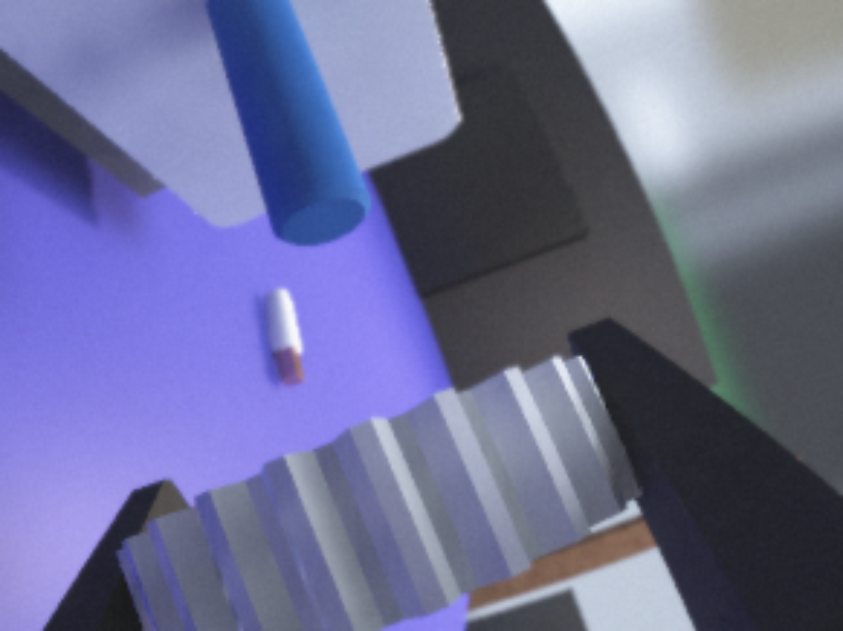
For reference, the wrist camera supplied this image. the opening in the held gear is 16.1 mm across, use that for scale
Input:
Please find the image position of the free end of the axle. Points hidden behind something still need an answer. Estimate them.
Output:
(324, 223)
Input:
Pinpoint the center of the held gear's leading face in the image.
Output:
(357, 470)
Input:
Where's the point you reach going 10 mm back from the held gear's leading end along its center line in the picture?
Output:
(399, 572)
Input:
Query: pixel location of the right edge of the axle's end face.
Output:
(365, 210)
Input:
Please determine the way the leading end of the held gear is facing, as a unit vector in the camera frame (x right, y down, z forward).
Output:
[-0.37, -0.90, 0.24]
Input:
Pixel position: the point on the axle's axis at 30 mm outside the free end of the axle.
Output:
(396, 444)
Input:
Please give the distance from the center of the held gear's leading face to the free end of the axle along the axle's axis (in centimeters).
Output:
3.4
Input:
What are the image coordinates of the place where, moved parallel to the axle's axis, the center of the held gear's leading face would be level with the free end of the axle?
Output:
(264, 169)
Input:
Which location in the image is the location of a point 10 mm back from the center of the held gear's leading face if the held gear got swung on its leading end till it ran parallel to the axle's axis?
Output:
(389, 576)
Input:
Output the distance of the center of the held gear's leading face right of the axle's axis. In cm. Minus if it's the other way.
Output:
-0.5
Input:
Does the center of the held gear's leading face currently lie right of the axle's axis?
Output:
No
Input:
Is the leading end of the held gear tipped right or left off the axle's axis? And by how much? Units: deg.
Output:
5° left
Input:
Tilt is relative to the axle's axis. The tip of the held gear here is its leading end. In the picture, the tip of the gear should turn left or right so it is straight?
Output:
right
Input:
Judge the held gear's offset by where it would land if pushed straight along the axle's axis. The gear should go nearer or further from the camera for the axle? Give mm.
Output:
Further, 16 mm.
